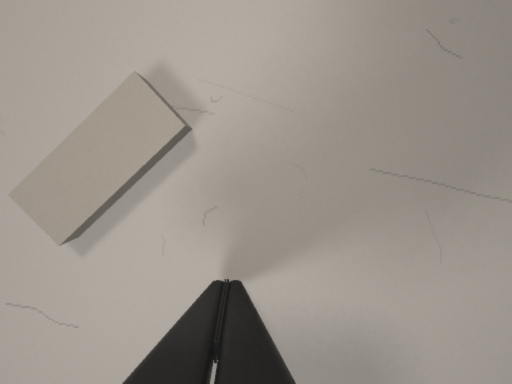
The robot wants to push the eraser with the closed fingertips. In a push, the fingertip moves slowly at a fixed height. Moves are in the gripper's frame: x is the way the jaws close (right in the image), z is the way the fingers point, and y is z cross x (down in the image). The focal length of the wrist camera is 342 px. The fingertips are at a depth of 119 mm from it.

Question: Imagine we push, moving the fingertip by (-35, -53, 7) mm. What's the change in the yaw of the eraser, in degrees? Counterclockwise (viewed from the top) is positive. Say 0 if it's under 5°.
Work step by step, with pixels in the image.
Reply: The push goes from (227, 287) to (121, 131).
In the image, it goes mostly up.
The center of mass is at (104, 160).
The push's line passes right of the center of mass.
Pushing up, right of the center of mass, turns it counterclockwise.
Answer: 33
